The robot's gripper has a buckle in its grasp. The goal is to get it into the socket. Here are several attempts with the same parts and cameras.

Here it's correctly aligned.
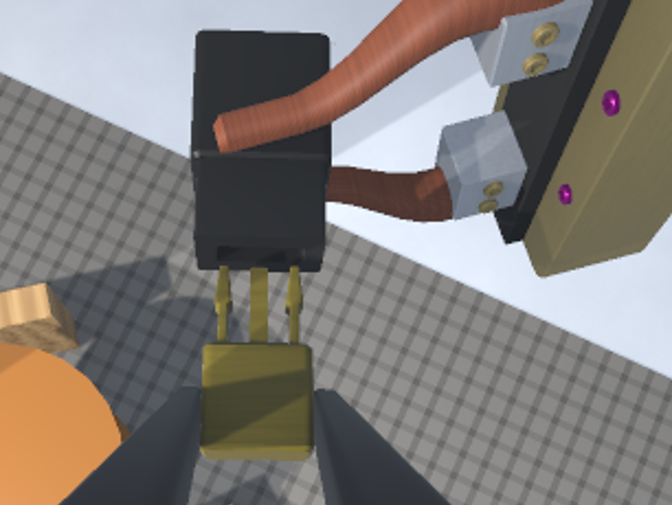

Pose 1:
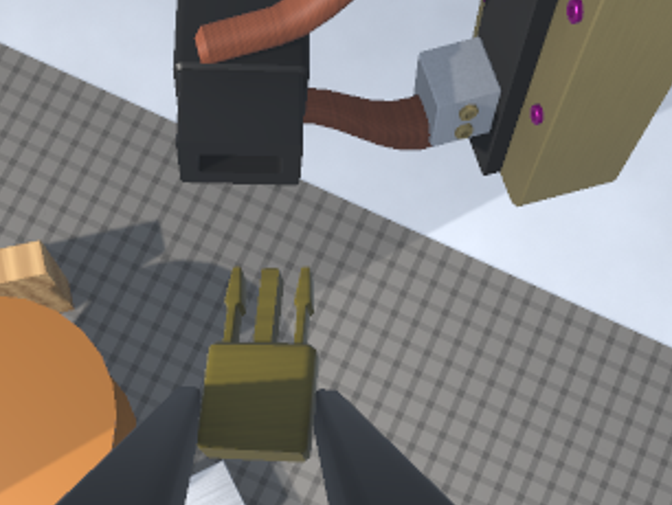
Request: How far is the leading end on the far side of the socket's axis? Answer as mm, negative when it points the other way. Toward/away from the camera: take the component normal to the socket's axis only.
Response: 0.2

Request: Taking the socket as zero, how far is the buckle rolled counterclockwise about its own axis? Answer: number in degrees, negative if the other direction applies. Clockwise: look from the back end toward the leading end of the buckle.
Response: 12

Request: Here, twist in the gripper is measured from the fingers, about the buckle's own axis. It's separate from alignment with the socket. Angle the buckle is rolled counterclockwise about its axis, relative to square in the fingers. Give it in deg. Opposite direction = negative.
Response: 12

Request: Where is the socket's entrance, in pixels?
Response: [240, 164]

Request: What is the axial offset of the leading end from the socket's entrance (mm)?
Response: 27.7 mm

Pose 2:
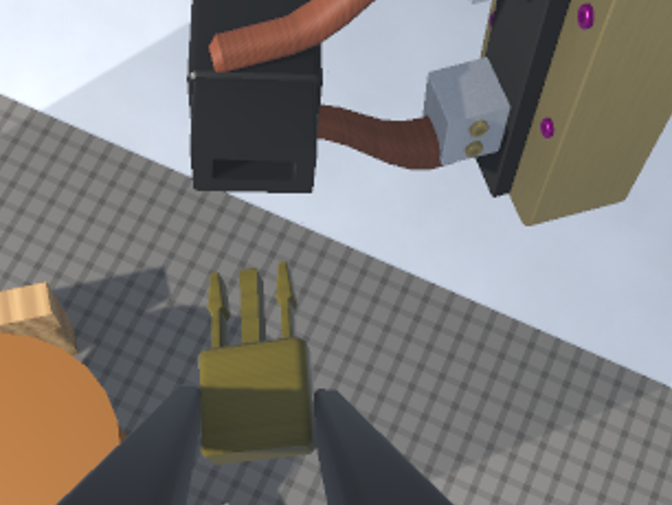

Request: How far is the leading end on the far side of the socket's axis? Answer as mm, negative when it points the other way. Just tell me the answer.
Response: 3.0

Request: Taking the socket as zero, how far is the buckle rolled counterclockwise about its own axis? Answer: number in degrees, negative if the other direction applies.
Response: 15

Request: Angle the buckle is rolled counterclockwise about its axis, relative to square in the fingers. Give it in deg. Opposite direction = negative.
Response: 15

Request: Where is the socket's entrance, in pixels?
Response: [253, 170]

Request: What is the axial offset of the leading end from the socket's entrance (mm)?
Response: 25.8 mm

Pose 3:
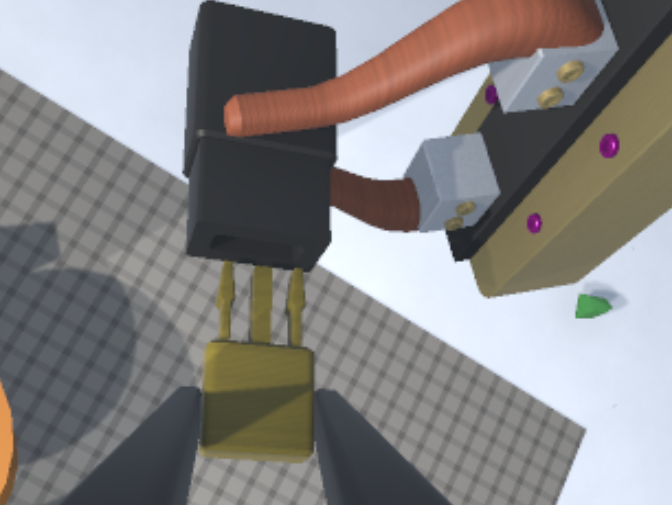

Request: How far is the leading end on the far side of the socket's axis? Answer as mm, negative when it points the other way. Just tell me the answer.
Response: 5.9

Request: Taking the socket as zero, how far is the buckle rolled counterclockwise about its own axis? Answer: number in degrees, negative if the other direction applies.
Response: 4

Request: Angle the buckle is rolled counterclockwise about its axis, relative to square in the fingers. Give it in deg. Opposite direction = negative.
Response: -9

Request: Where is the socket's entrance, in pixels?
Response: [257, 248]

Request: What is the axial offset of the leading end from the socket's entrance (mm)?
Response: 2.3 mm
